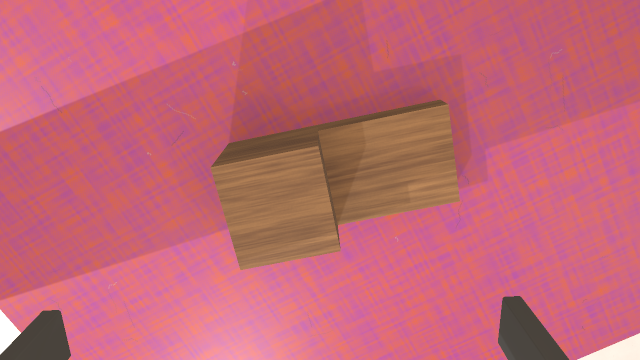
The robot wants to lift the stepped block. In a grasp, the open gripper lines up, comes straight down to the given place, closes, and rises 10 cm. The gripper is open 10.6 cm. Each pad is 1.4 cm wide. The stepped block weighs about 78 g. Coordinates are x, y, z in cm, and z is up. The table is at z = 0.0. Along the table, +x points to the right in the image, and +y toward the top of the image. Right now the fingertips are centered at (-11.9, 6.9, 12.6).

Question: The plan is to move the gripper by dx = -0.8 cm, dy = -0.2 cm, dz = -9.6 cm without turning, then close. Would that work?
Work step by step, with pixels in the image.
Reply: Open fingertips: (158, 203) and (398, 195)
Their height above the table: 3.0 cm
Way in: clear.
The fingers overlap it by 1.2 cm from their tips.
Width at the pads: 4.6 cm
Once gripped, the pads press on it about 10° from head-on.
Weight: about 78 g
Center of mass: (315, 183), 1.6 cm horizontally from the middle of where it's gripped
The pads can hold that.
Answer: Yes
